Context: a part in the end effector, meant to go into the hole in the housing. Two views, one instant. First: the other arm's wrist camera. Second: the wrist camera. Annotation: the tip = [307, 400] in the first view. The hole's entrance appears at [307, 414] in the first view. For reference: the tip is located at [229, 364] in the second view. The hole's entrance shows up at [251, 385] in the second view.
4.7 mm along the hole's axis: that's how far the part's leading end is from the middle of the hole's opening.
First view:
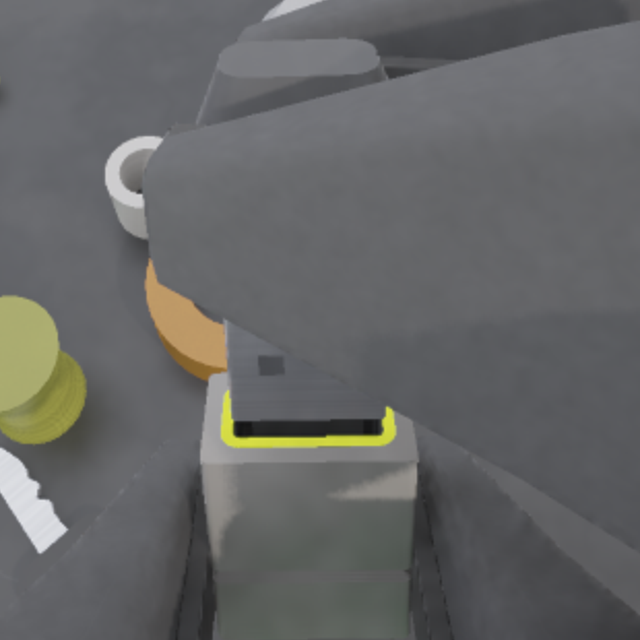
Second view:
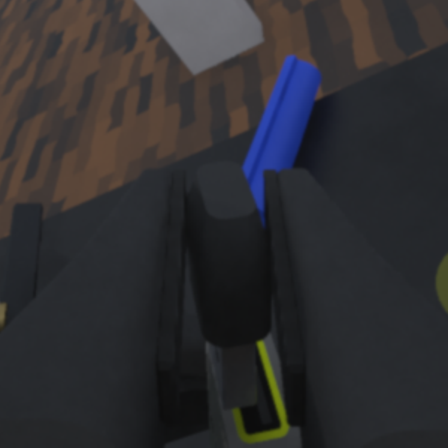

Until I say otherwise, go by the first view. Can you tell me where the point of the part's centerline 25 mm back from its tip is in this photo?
[299, 119]
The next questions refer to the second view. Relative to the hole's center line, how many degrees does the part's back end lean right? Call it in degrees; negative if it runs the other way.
0
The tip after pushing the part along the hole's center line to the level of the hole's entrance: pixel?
[230, 389]
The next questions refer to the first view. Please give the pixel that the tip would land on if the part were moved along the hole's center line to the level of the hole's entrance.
[308, 443]
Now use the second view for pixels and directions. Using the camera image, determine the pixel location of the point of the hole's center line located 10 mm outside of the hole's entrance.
[250, 330]
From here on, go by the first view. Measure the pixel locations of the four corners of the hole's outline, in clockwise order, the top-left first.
[235, 392], [378, 390], [384, 436], [231, 438]
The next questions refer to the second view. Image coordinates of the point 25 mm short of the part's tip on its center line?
[225, 217]
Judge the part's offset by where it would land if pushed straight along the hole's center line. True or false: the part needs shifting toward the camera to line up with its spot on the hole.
False
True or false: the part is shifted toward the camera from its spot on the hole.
True
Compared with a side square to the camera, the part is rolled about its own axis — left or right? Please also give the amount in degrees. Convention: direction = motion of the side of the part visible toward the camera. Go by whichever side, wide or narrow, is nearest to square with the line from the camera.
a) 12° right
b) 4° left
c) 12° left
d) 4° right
a
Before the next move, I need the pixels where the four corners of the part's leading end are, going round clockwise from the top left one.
[205, 328], [234, 323], [256, 405], [223, 412]
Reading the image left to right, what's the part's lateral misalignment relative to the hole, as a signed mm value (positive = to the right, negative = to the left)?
-3.1 mm
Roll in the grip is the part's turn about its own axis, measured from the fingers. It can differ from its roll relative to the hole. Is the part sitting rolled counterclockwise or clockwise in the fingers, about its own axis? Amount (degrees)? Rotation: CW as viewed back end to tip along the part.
Counterclockwise, 12°
